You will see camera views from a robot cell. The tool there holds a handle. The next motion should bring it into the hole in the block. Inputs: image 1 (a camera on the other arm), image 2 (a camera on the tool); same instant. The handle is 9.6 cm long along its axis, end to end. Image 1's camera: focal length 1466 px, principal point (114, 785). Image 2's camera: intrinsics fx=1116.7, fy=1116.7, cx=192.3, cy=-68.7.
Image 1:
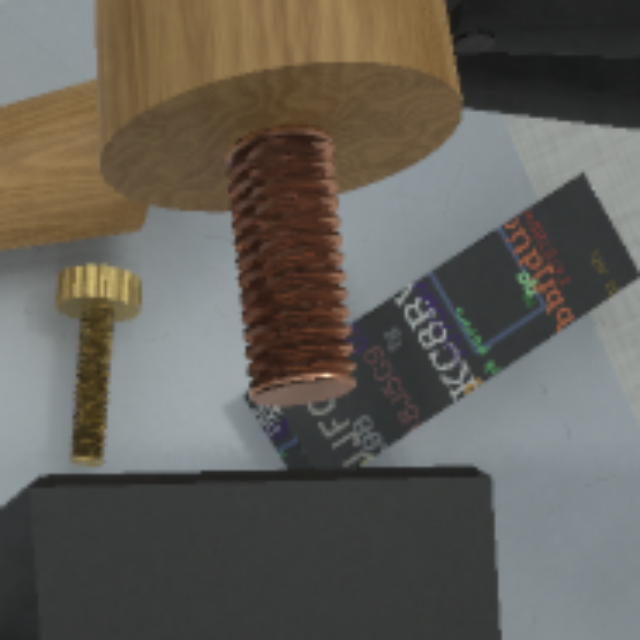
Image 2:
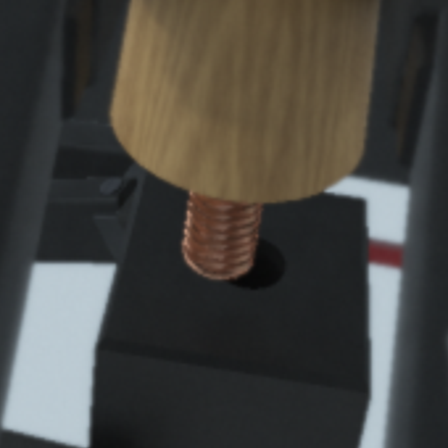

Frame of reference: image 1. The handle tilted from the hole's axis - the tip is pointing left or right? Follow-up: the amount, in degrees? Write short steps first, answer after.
Tip at (303, 394)
30 mm back along its center line: (269, 57)
If it were straight, that would be at (281, 55)
The difference has a component of 12.2 px left
At about 11.29 px/mm, that's 12.2 / 11.29 = 1.1 mm
Its tail end leans asin(1.1 / 30) = 2° that way, so its tip points right
So: Right, 2°
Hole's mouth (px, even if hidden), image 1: (193, 505)
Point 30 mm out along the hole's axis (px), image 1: (171, 174)
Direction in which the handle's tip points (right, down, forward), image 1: [0.10, 0.99, 0.04]
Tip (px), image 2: (217, 255)
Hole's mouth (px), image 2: (248, 261)
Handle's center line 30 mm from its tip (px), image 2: (245, 68)
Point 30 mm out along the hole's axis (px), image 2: (272, 94)
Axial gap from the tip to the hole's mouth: 9.1 mm
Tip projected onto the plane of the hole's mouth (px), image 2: (211, 304)
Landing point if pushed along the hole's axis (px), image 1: (309, 495)
